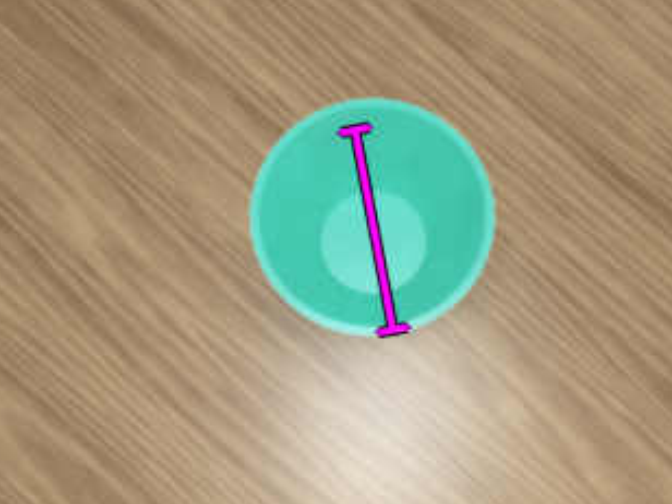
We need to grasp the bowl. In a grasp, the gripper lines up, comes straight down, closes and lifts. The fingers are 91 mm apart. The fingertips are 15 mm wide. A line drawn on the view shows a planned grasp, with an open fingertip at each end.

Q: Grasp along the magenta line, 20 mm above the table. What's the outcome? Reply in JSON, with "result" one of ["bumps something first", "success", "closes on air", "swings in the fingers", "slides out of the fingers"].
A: {"result": "bumps something first"}
